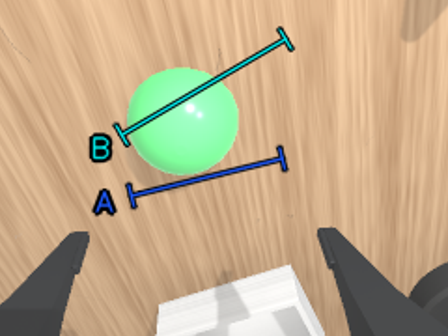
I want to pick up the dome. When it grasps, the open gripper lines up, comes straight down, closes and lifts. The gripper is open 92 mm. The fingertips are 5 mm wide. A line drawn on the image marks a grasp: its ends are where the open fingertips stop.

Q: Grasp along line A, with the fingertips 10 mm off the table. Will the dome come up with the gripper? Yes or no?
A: No
